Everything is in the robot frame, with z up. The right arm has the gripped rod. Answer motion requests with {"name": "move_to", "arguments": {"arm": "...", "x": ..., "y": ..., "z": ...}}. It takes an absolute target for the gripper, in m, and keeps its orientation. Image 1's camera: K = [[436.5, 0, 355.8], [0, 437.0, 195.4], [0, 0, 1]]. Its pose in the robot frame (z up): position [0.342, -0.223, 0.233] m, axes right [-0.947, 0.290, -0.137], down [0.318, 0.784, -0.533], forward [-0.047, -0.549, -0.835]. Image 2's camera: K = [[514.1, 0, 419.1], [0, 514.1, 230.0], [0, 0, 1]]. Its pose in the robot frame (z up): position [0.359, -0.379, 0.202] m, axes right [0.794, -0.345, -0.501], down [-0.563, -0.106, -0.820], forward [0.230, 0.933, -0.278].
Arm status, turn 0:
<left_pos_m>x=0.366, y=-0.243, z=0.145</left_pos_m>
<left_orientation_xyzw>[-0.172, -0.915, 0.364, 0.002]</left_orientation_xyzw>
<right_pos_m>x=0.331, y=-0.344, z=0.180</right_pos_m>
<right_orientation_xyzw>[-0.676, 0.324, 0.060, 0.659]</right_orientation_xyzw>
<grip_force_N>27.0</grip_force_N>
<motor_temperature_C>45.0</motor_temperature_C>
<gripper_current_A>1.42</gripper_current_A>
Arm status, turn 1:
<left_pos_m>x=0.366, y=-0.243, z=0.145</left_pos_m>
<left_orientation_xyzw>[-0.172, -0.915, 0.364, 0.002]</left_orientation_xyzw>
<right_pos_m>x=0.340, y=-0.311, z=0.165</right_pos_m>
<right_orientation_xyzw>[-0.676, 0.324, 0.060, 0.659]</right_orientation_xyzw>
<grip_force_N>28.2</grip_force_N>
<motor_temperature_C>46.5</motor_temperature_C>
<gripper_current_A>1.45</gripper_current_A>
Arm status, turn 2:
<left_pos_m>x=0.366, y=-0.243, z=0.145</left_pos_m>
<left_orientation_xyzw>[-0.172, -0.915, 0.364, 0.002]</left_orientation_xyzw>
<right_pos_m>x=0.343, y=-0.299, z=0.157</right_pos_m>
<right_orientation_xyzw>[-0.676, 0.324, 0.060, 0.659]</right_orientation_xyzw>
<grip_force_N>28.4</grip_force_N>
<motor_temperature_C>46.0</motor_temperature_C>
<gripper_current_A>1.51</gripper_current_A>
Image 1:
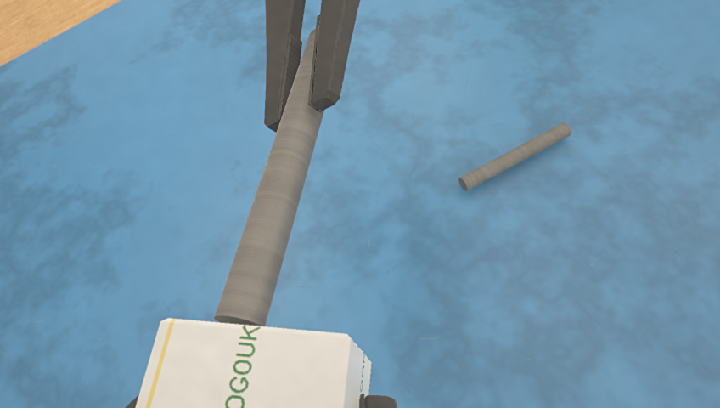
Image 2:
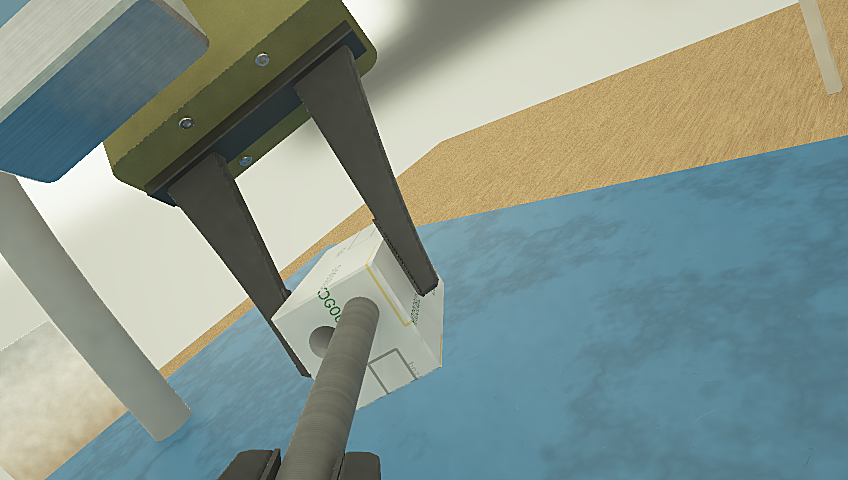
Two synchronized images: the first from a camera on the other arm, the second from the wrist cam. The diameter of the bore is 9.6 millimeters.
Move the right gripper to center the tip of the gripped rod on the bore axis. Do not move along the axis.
{"name": "move_to", "arguments": {"arm": "right", "x": 0.331, "y": -0.294, "z": 0.154}}
